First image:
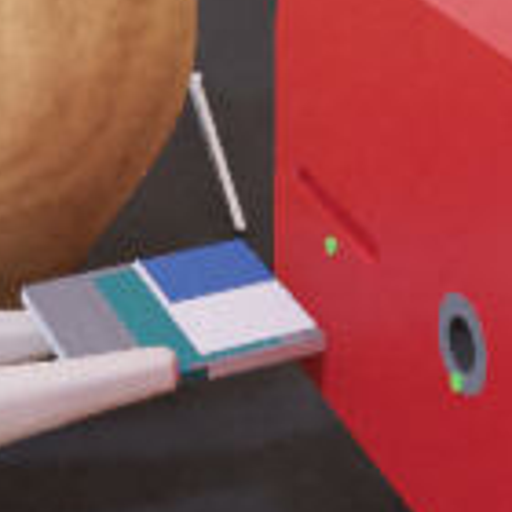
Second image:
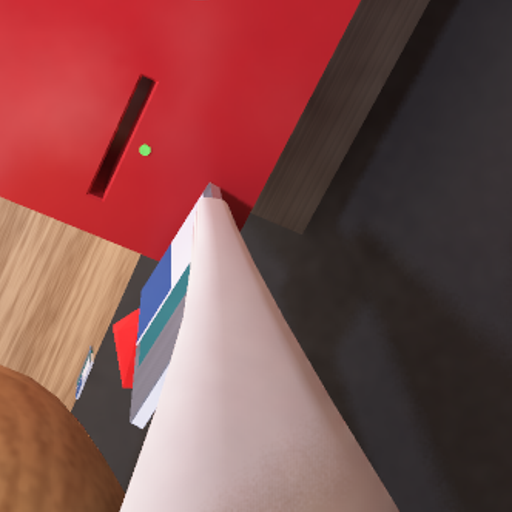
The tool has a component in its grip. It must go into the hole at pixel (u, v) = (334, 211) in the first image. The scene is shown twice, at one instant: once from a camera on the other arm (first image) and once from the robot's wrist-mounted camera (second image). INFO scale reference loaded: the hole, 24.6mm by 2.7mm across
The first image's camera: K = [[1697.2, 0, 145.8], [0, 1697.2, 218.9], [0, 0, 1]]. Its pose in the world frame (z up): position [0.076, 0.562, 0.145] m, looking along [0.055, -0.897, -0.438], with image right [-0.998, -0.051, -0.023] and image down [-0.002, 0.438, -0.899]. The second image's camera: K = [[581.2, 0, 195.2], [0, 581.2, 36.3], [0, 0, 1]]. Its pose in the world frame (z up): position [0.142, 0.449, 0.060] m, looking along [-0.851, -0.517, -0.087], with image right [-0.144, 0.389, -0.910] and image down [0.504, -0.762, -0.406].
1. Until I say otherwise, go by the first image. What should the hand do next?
Tilt the component's back end 2.9° toward the top of the picture and 5.6° to the far side, pivoting on its leading end. Twist it 7.1° counterclockwise, as seen from its back end. Move the component 8.9 mm toward the top of the picture and 19.5 mm to the near side. Then guide it straight in.

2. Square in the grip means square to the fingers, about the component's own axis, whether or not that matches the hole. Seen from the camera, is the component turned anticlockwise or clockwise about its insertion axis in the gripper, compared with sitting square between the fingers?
Clockwise

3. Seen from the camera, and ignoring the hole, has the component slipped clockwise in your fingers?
Yes

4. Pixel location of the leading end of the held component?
(282,292)

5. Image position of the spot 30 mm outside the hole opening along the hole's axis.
(95,250)

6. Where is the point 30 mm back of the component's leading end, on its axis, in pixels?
(69,341)

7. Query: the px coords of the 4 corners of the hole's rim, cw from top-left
(296,162), (376,245), (375,265), (295,181)

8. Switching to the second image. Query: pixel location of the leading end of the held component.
(180,239)

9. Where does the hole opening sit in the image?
(121,139)

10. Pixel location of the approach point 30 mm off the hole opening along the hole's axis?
(92,228)

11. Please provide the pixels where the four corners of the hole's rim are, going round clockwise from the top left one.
(142,76), (156,82), (102,199), (88,194)

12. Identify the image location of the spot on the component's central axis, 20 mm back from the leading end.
(182,300)

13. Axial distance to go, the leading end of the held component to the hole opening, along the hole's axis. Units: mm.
1.5 mm

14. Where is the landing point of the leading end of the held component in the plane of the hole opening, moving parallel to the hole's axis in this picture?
(180,234)

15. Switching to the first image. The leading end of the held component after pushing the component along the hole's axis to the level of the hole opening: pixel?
(292,290)

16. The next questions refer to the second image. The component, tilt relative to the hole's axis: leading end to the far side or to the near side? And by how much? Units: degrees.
far side, 6.1°

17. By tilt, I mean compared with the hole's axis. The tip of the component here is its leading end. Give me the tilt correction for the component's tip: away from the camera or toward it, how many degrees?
Toward the camera, 6.1°
